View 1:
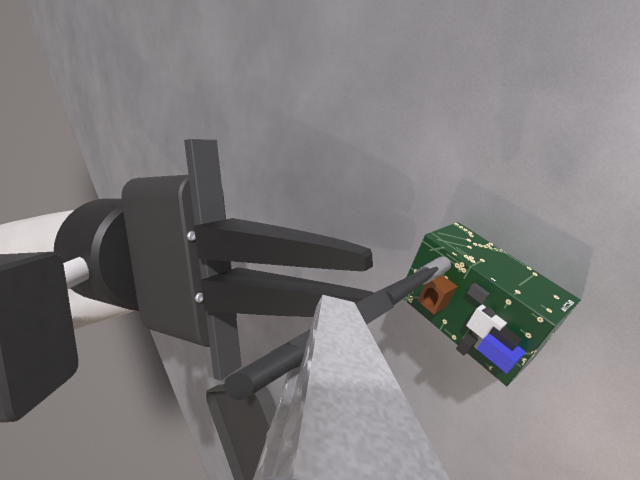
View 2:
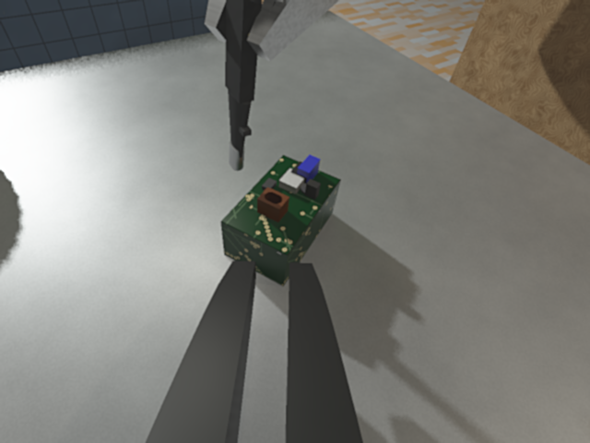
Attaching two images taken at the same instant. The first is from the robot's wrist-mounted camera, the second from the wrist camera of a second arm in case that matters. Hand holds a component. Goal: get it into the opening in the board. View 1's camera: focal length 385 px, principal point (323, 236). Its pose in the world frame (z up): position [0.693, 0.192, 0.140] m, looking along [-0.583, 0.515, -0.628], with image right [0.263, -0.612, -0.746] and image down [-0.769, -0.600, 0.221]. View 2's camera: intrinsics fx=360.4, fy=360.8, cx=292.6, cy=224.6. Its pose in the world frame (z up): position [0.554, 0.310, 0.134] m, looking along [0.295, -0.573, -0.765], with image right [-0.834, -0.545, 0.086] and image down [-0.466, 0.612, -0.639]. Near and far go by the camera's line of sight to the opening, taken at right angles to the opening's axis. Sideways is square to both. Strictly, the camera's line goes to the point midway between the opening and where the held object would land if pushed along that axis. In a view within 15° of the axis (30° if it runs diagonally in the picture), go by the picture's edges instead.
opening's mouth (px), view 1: (430, 297)
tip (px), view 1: (442, 264)
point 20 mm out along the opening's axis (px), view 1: (394, 317)
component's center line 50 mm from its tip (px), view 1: (324, 335)
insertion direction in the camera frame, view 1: [0.75, -0.22, 0.63]
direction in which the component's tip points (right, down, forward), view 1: [0.74, -0.29, 0.61]
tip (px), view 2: (236, 165)
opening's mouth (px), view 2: (273, 197)
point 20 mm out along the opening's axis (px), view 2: (275, 158)
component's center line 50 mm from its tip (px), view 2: (241, 34)
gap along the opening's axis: 6.8 mm
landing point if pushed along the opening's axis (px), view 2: (236, 178)
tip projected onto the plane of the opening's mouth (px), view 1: (453, 258)

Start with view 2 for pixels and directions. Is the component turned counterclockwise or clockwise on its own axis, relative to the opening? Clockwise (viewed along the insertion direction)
clockwise

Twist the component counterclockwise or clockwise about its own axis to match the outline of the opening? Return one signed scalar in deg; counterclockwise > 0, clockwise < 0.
30.2

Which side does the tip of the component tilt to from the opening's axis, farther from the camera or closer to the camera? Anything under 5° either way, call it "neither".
neither

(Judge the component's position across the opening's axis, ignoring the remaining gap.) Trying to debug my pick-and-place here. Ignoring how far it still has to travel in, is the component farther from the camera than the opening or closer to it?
Farther

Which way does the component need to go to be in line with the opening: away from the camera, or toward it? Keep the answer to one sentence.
It needs to go toward the camera.

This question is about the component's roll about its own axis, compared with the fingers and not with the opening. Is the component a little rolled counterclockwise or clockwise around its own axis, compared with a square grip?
clockwise

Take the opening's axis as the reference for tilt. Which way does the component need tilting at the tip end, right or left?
Right

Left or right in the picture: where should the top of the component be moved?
Left
